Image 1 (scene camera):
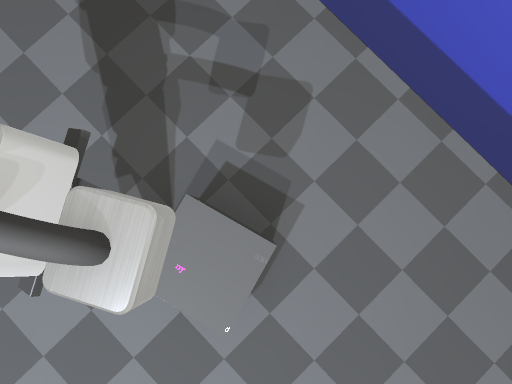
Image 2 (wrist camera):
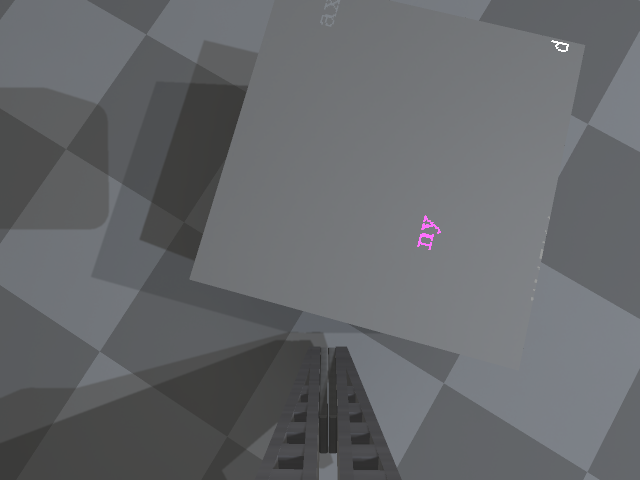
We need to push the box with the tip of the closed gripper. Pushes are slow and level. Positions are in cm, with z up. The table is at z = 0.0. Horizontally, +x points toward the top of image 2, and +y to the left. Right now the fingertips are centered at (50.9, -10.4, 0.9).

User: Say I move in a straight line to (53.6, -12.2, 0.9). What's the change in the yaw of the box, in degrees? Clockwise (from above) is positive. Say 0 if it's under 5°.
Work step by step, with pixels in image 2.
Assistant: The push goes from (327, 363) to (376, 283).
In image 2, it goes mostly up.
The center of mass is at (376, 188). Projected to the push's height, it's at (369, 200).
The push's line passes right of the center of mass.
Pushing up, right of the center of mass, turns it counterclockwise.
Answer: -12
